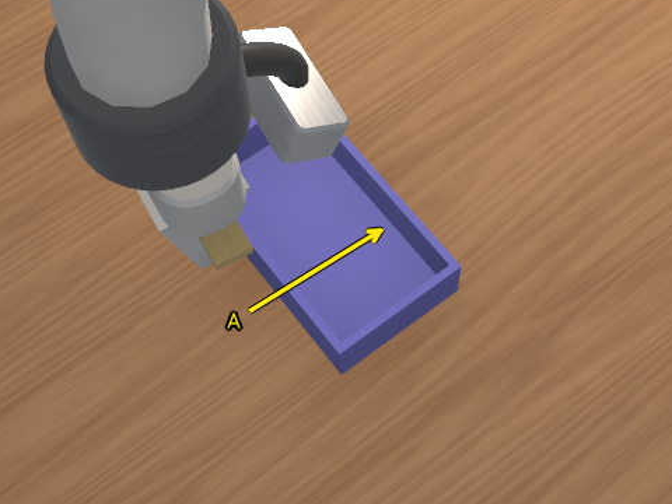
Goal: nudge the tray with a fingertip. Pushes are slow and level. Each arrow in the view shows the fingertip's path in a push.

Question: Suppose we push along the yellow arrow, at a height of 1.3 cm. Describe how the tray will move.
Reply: It slides, and turns counterclockwise by about 35° (seen from above).
